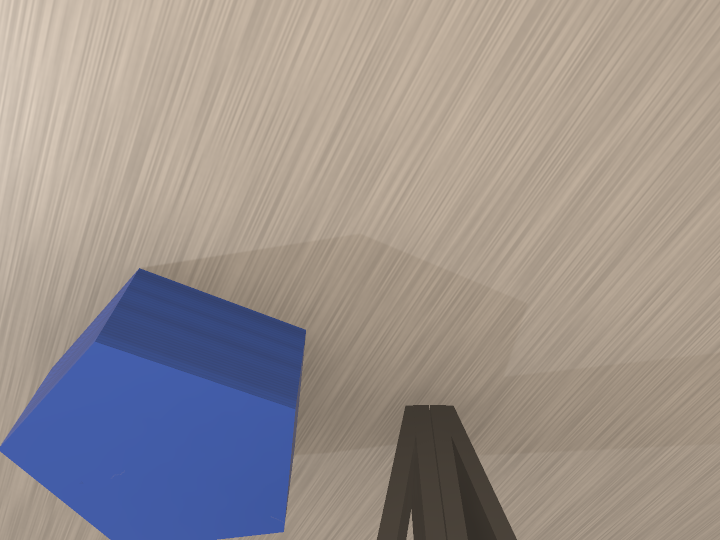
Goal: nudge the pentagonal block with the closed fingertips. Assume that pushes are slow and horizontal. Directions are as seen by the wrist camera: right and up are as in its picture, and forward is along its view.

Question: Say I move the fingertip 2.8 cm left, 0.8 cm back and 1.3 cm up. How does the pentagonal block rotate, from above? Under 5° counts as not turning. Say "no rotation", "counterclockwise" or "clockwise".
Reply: counterclockwise
